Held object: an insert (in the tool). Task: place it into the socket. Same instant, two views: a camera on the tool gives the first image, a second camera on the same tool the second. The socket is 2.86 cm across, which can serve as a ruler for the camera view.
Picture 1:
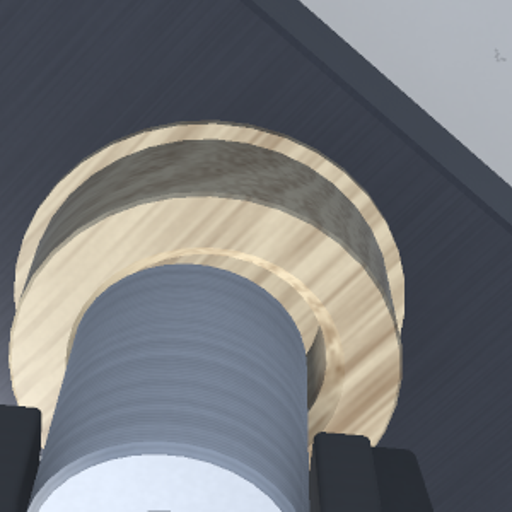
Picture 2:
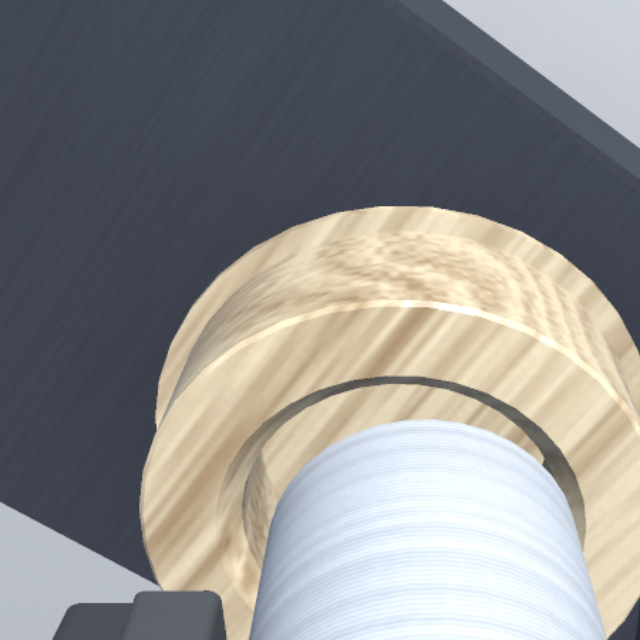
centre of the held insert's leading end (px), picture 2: (422, 553)
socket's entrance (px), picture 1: (204, 370)
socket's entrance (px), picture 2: (400, 535)
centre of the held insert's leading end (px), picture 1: (189, 363)
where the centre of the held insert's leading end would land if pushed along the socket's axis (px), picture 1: (189, 359)
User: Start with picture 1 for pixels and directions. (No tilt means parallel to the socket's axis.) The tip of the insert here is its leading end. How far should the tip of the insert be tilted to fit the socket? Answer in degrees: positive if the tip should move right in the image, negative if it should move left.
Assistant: -2°
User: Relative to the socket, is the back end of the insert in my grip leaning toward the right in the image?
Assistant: No
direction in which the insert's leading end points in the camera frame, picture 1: [0.06, -0.39, 0.92]
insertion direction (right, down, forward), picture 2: [0.01, -0.42, 0.91]
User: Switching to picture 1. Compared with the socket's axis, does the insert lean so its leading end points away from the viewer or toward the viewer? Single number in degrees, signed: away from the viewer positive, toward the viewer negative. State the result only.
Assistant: -3
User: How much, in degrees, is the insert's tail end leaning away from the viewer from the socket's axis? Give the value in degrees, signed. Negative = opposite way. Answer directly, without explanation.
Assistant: 3
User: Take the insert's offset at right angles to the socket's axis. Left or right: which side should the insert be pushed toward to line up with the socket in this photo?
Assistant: right
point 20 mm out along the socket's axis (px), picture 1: (197, 488)
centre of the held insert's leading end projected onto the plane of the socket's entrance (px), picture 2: (422, 546)
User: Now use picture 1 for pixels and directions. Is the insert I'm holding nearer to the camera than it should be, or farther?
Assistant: It's nearer than it should be.
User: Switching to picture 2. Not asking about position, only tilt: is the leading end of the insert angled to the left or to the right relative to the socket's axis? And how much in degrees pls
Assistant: left, 1 degree
